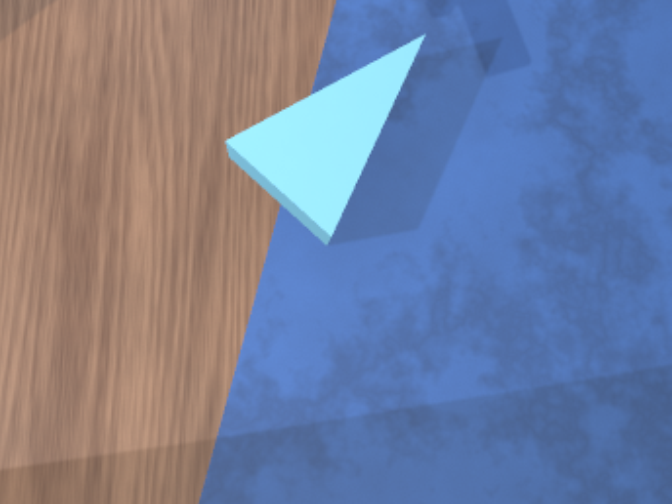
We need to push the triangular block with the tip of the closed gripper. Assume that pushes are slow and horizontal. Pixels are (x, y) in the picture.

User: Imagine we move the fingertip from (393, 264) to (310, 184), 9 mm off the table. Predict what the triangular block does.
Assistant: It slides, and turns clockwise by about 30° (seen from above).
